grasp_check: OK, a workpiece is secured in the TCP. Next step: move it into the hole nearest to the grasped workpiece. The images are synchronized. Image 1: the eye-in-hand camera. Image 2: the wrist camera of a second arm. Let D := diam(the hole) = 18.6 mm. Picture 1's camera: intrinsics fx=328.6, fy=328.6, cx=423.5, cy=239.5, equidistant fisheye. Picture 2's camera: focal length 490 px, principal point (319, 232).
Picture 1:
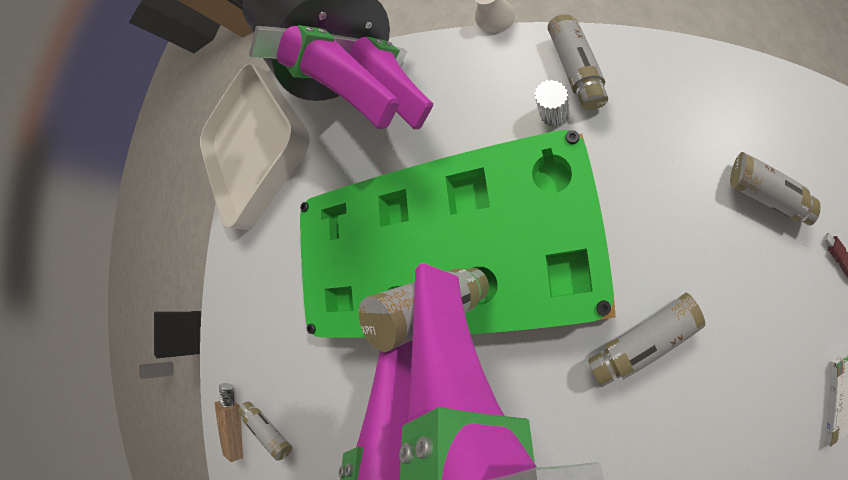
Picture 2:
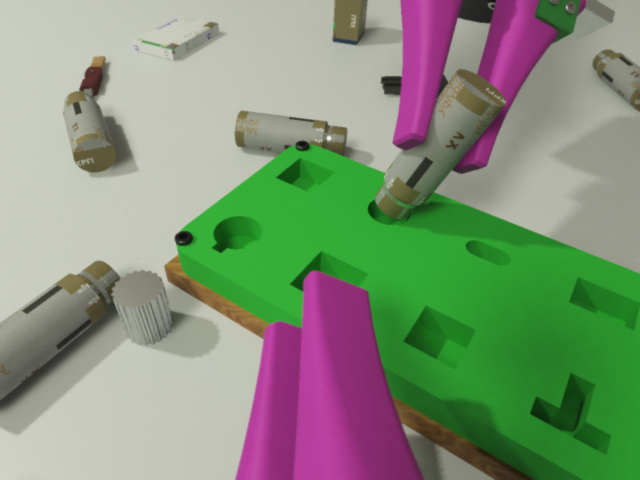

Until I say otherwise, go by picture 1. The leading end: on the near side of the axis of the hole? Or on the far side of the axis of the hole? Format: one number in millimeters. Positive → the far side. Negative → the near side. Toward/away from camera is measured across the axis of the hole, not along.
1

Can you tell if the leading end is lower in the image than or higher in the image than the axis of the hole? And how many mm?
higher, 1 mm

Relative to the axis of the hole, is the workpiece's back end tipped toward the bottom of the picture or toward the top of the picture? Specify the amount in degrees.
down, 12°

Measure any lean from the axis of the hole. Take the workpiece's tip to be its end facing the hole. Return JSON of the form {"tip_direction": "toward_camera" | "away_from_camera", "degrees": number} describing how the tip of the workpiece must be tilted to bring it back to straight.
{"tip_direction": "away_from_camera", "degrees": 20}

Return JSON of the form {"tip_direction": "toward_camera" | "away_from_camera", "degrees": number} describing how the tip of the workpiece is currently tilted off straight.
{"tip_direction": "toward_camera", "degrees": 20}
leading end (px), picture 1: (475, 284)
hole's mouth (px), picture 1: (478, 285)
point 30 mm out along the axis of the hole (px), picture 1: (458, 287)
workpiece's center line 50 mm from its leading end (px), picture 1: (396, 316)
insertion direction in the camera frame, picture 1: [0.43, 0.11, 0.90]
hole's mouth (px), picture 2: (389, 210)
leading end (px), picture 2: (391, 205)
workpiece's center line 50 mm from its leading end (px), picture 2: (463, 110)
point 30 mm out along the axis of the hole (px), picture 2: (399, 151)
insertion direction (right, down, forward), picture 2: [-0.04, 0.73, 0.68]
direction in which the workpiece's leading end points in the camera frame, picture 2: [-0.42, 0.64, 0.64]
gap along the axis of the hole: 4 mm
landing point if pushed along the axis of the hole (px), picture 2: (390, 212)
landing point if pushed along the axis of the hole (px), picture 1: (477, 284)

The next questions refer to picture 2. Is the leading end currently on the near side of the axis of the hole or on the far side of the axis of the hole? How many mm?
near side, 1 mm
